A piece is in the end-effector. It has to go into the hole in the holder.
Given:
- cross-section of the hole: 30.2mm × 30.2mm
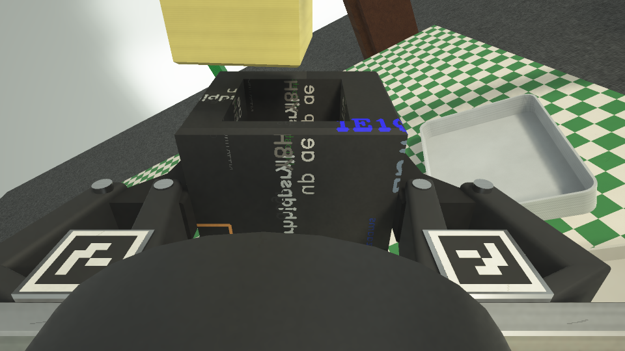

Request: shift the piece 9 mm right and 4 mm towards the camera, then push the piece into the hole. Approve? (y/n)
No. Turn the piece 5° counterclockwise, as seen from its back end. Then make that move, and push it straight in.
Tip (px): [251, 50]
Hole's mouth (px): [289, 97]
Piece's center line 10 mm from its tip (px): [247, 7]
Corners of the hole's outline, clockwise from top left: [243, 78], [341, 78], [350, 121], [221, 121]
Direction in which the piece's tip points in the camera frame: [0.00, 0.83, 0.56]
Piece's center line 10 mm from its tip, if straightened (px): [247, 7]
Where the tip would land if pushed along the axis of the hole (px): [255, 93]
